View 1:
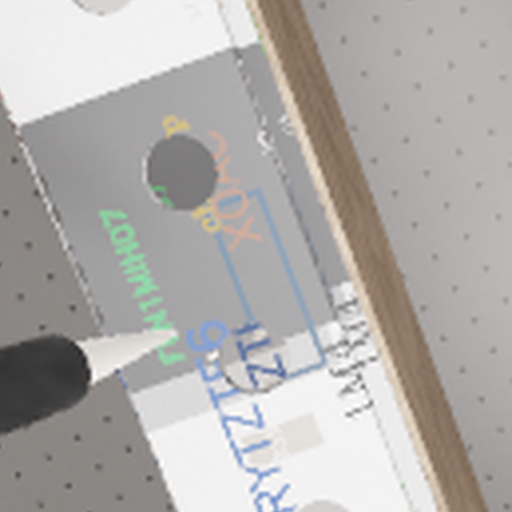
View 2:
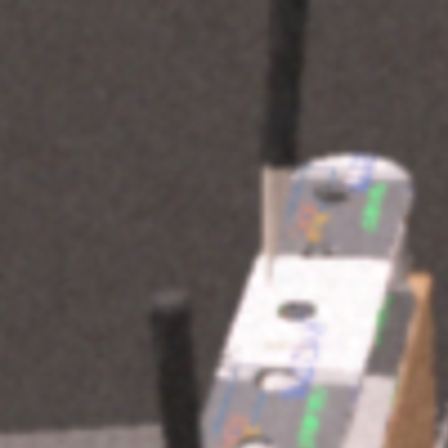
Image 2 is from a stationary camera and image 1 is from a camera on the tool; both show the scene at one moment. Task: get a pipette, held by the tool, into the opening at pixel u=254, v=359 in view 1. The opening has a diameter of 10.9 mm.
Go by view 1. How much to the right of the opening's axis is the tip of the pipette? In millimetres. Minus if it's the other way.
-6.5
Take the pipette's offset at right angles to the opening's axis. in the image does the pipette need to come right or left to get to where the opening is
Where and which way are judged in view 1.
right
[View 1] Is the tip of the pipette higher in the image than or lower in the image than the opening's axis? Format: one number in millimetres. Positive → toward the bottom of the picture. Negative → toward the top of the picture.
-10.6
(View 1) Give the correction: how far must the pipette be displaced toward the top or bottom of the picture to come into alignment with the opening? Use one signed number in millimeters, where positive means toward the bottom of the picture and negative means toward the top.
+10.6 mm
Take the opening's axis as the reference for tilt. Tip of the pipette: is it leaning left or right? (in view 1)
Right.
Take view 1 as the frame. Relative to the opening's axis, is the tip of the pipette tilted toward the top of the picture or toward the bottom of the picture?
Down
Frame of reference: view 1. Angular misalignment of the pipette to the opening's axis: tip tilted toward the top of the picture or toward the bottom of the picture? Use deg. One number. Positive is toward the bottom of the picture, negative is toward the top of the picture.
4
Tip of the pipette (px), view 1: (171, 332)
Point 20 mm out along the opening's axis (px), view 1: (238, 389)
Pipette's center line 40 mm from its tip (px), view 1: (40, 377)
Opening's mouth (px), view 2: (275, 377)
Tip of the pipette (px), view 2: (268, 286)
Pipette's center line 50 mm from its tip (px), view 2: (281, 108)
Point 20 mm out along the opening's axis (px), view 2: (270, 305)
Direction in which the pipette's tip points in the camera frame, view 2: [0.02, 0.77, 0.63]
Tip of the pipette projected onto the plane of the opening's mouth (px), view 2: (277, 407)
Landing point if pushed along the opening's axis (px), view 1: (207, 289)
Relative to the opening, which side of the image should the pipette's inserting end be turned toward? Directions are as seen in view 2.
Right
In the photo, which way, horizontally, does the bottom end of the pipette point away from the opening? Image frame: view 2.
Left
